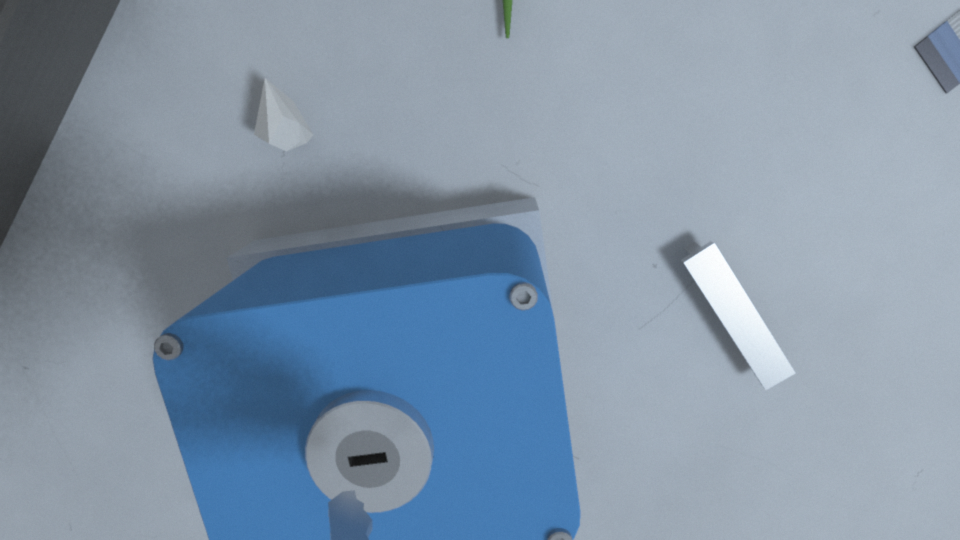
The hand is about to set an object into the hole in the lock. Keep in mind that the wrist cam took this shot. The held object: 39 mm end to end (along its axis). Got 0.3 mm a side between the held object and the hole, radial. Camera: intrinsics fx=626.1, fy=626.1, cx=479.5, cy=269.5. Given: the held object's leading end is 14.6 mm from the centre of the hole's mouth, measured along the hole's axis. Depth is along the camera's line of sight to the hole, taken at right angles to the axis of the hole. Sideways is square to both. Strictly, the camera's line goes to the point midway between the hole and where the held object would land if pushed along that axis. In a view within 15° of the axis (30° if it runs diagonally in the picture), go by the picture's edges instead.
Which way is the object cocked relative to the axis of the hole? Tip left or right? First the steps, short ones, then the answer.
Tip at (348, 495)
10 mm back along its center line: (353, 527)
If it were straight, that would be at (335, 532)
The difference has a component of 15.2 px right
At about 5.87 px/mm, that's 15.2 / 5.87 = 2.6 mm
Its rear end leans asin(2.6 / 10) = 15° that way, so its tip points left
=> Left

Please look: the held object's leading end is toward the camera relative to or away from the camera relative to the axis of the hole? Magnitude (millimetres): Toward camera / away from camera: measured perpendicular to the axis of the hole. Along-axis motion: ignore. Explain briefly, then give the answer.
Tip at (348, 495), hole at (367, 459)
Gap along the axis ≈ 14.6 mm
Pushed straight in, it lands at (364, 452)
Its miss has a component of 5.8 px toward the camera
Scale that way ≈ 4.18 px/mm
Offset = 5.8 / 4.18 = 1.4 mm
=> 1.4 mm toward

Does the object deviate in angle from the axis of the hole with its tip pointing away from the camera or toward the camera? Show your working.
Tip at (348, 495)
10 mm back along its center line: (353, 527)
If it were straight, that would be at (335, 532)
The difference has a component of 8.4 px toward the camera
At about 4.92 px/mm, that's 8.4 / 4.92 = 1.7 mm
Its rear end leans asin(1.7 / 10) = 10° that way, so its tip points away from the camera
=> Away

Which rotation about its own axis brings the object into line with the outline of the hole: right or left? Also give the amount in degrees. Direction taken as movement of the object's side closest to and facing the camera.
11° left

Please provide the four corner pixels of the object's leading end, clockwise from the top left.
(342, 491), (354, 490), (354, 499), (342, 501)

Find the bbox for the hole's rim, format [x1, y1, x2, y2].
[347, 451, 388, 466]

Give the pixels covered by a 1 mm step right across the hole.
4.8

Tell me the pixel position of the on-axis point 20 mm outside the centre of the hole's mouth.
(345, 522)

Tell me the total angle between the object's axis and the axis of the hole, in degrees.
18
